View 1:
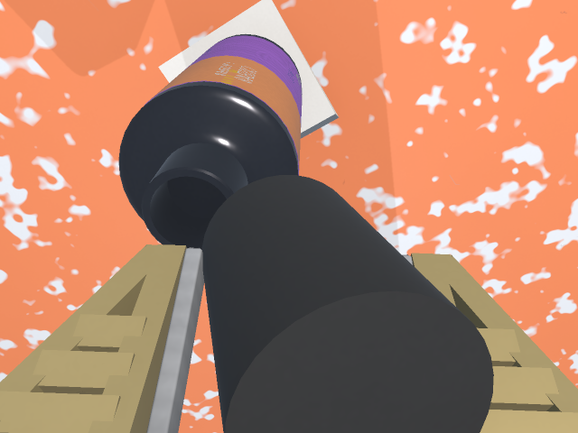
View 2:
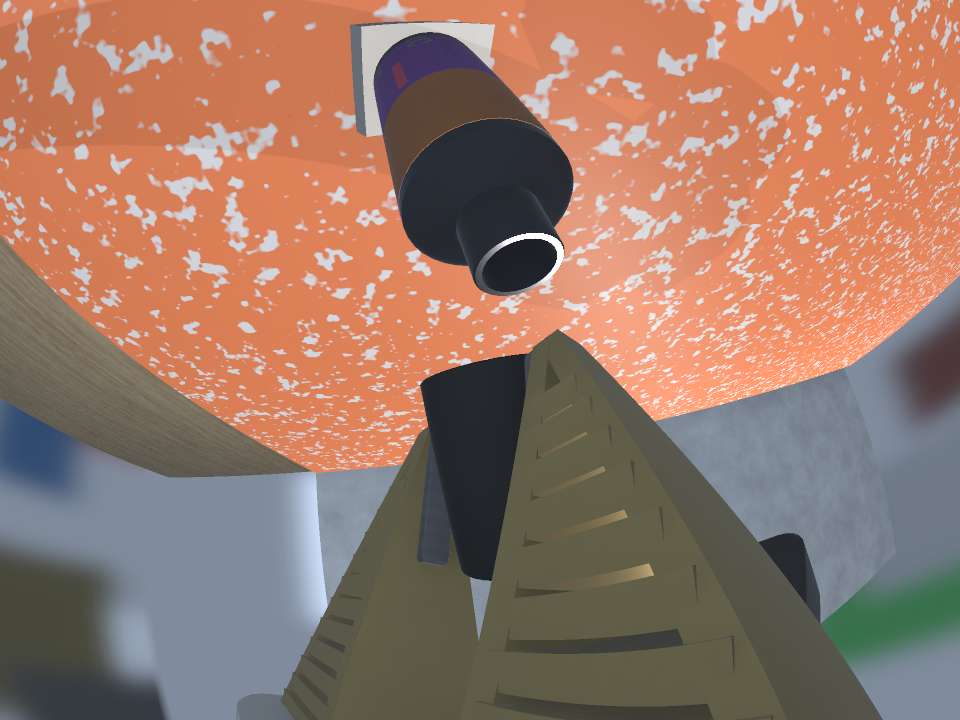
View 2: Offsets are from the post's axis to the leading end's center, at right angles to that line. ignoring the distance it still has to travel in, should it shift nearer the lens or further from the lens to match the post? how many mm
nearer the lens, 8.9 mm
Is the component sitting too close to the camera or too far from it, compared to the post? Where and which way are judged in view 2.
Too far
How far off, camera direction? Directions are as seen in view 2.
8.9 mm too far from the camera.
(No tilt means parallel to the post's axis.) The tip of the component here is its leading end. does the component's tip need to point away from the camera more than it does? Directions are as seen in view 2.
yes
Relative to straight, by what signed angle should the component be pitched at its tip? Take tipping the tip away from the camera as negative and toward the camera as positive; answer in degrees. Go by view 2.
-14°
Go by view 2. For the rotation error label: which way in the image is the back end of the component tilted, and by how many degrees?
Left, 7°
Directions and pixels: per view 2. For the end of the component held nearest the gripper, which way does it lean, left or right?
left
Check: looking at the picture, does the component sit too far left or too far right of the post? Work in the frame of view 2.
Too far left
